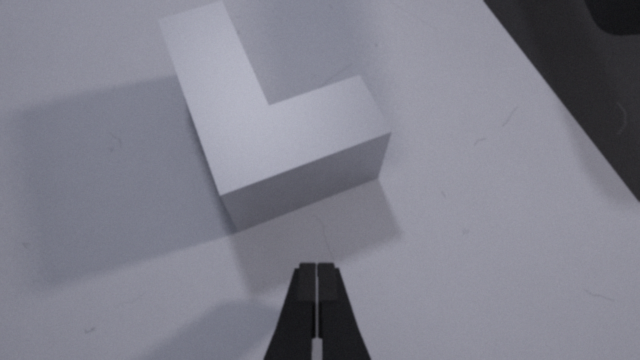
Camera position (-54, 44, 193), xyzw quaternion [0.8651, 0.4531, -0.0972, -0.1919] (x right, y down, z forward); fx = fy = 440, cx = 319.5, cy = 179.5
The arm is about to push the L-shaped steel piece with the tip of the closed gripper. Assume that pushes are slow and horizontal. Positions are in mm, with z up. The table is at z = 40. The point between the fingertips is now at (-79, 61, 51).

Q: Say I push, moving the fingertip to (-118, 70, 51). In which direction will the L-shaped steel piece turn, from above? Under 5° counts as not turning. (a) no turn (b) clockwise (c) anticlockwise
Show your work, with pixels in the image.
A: The push goes from (316, 279) to (277, 176).
In the image, it goes mostly up.
The center of mass is at (259, 124). Projected to the push's height, it's at (261, 133).
The push's line passes through the center of mass.
Pushing up, through the center of mass, slides it with almost no turn.
Answer: a

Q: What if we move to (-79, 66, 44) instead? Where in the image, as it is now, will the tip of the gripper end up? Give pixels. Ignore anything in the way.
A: (329, 274)

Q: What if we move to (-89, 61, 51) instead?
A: (300, 255)
